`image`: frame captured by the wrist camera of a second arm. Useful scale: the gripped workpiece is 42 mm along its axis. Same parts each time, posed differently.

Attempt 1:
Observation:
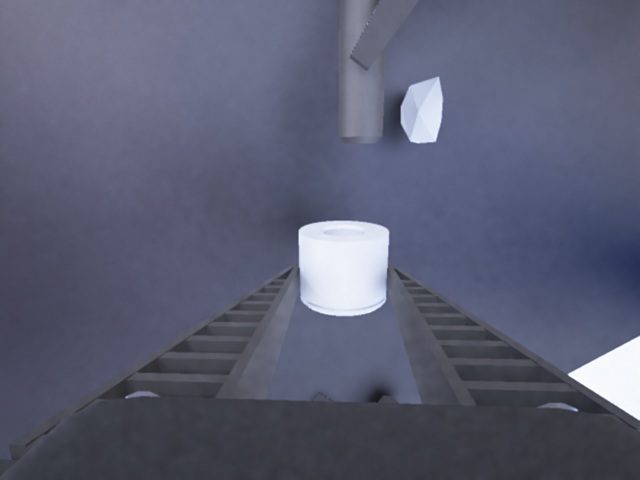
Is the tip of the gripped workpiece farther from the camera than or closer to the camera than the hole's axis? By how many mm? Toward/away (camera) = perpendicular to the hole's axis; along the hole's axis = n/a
farther, 2.4 mm
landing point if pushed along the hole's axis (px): [358, 228]
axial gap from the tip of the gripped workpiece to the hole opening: 27.8 mm

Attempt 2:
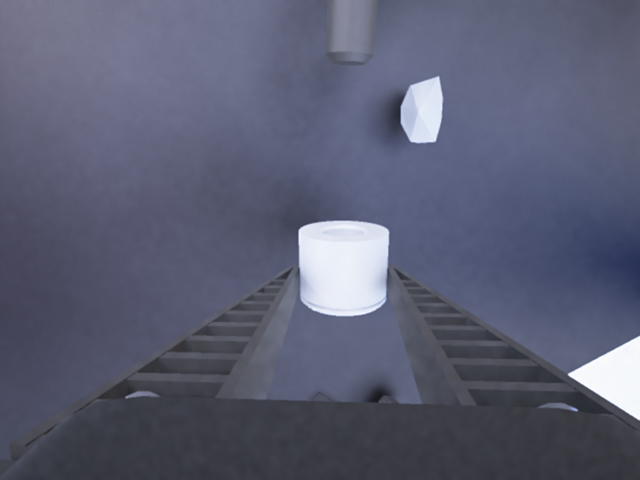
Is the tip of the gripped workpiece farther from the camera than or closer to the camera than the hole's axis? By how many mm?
closer, 2.9 mm
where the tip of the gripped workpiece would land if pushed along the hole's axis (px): [346, 232]
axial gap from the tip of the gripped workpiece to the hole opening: 50.1 mm

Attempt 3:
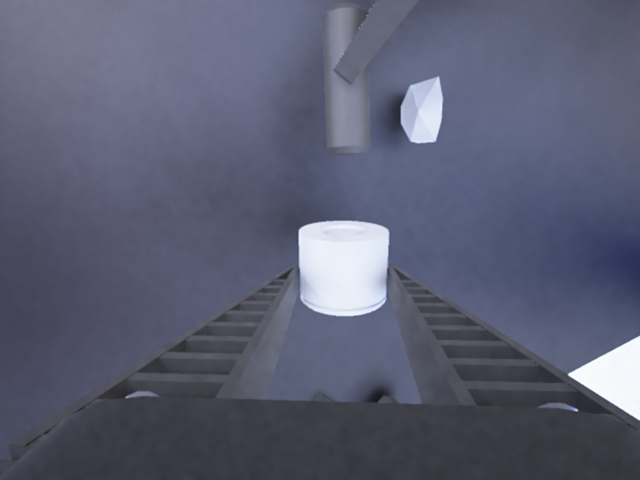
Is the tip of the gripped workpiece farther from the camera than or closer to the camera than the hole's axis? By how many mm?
farther, 1.5 mm
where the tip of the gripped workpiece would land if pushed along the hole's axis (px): [347, 229]
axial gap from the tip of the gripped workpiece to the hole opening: 24.6 mm

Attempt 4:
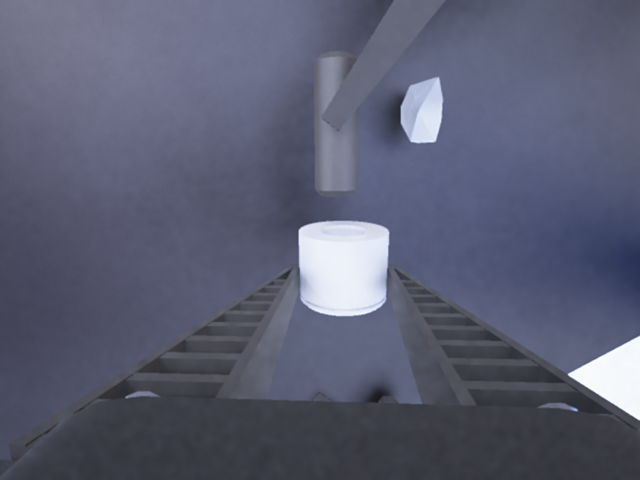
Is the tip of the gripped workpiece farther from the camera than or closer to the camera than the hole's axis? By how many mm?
closer, 0.3 mm
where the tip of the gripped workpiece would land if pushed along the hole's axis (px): [336, 230]
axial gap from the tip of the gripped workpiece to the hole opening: 11.5 mm

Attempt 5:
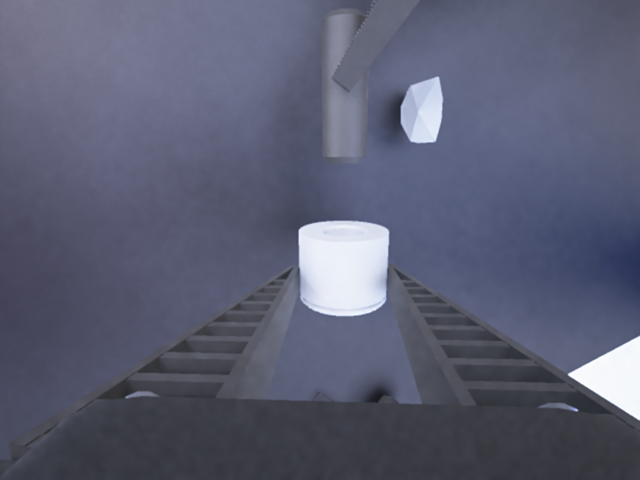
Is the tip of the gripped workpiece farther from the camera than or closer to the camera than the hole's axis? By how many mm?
closer, 0.1 mm
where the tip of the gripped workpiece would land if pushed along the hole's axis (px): [343, 230]
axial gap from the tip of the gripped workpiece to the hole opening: 21.9 mm

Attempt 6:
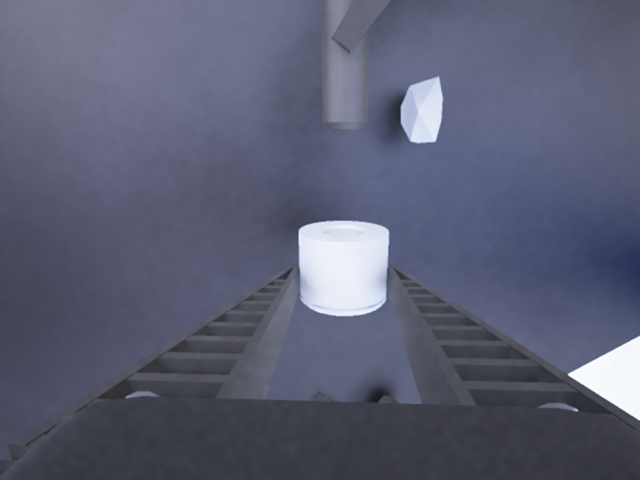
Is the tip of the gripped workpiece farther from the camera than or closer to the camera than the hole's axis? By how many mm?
0.0 mm
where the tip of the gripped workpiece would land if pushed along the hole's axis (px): [343, 230]
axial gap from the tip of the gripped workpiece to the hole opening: 31.9 mm

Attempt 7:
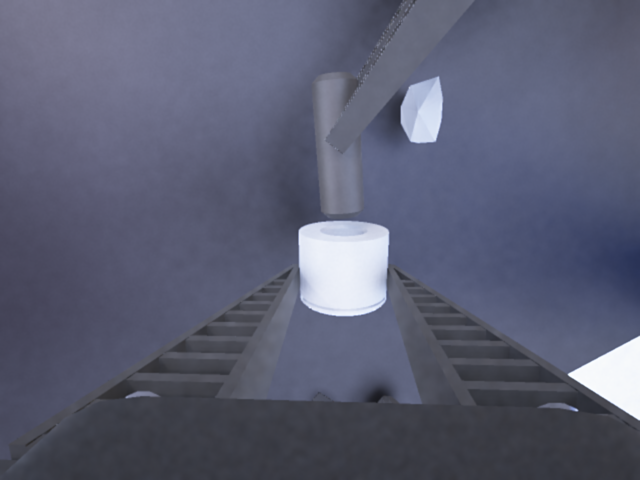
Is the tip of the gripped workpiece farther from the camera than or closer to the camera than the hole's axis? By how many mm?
closer, 2.5 mm
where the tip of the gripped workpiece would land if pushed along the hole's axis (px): [342, 232]
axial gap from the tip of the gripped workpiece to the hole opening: 5.5 mm

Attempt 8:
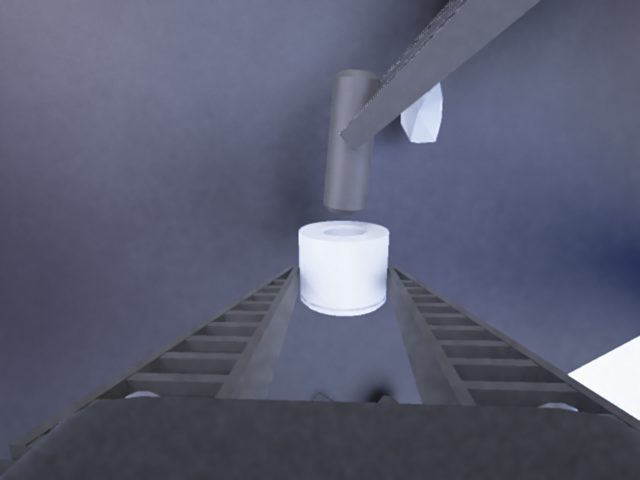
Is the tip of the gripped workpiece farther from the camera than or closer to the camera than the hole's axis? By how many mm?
0.0 mm
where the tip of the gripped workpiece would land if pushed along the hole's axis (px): [343, 230]
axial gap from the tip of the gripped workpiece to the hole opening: 6.4 mm
